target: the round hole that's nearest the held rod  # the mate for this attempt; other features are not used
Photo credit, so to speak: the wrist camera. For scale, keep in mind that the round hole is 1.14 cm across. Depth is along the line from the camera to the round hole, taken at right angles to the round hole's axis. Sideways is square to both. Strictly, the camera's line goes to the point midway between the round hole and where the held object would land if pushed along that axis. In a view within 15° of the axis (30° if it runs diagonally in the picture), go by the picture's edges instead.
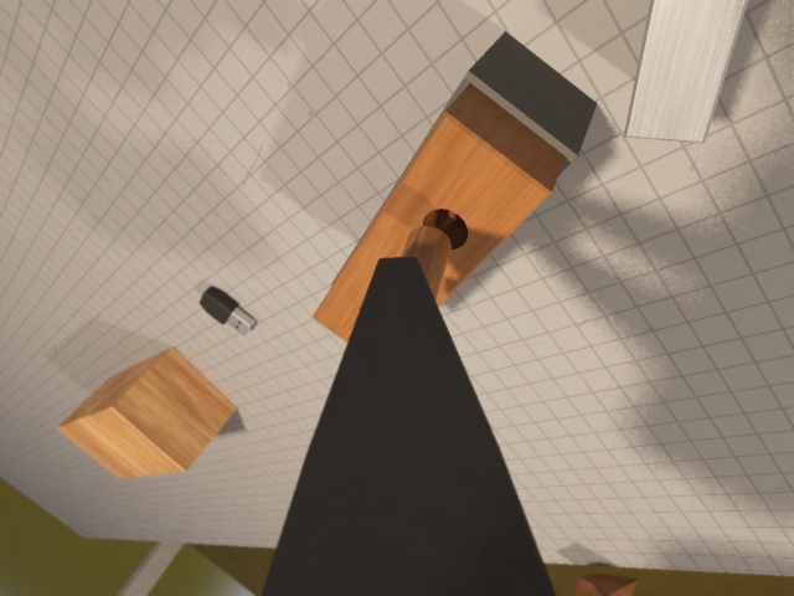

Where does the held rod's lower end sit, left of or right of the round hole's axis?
Left
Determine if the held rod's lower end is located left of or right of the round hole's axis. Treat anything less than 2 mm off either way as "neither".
neither
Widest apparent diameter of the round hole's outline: 47 px
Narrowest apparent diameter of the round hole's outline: 38 px
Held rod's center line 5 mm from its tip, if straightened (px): [421, 256]
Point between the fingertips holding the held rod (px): [398, 292]
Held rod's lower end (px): [429, 243]
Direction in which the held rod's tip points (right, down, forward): [0.26, -0.71, 0.65]
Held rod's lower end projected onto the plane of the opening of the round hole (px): [440, 226]
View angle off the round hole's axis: 38.2°
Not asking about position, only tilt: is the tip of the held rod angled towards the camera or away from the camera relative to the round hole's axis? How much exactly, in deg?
Towards, 1.4°
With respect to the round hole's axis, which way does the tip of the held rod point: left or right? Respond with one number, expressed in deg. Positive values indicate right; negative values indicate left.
-9.6
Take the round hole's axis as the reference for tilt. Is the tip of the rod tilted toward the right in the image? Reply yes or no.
no
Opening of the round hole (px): [445, 229]
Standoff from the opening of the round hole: 7.6 mm
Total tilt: 9.7°
